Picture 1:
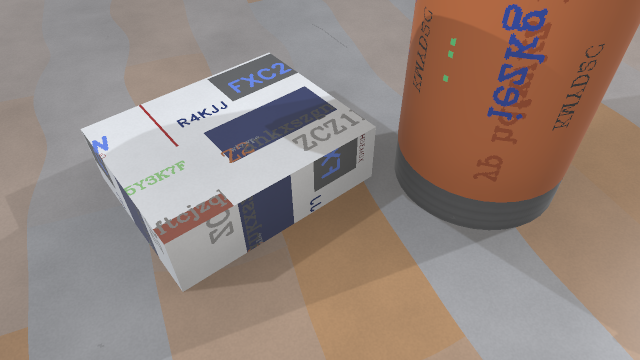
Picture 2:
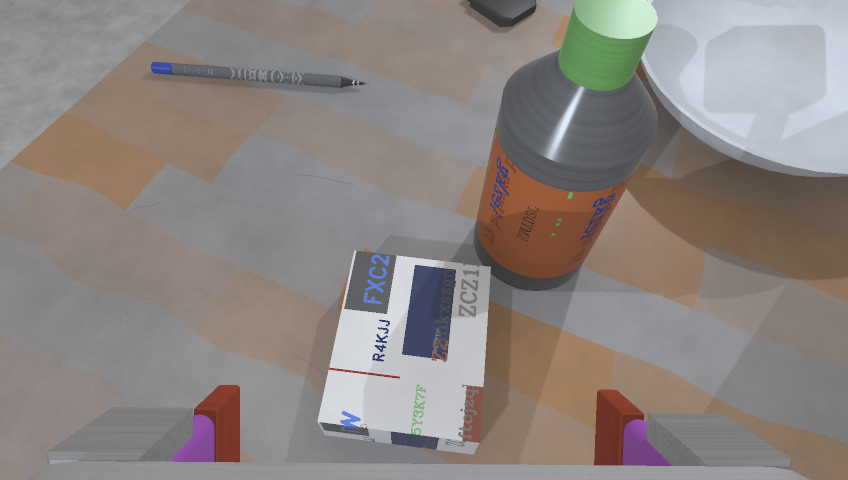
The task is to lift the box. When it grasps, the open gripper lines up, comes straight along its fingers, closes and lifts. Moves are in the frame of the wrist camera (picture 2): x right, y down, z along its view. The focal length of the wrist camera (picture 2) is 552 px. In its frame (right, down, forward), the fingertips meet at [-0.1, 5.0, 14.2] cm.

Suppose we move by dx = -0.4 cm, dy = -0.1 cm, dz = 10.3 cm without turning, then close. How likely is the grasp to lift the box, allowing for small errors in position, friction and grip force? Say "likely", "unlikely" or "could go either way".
could go either way

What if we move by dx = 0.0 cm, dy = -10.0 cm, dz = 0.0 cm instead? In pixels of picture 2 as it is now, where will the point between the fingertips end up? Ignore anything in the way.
[419, 43]

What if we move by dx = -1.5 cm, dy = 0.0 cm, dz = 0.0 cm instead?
[360, 433]
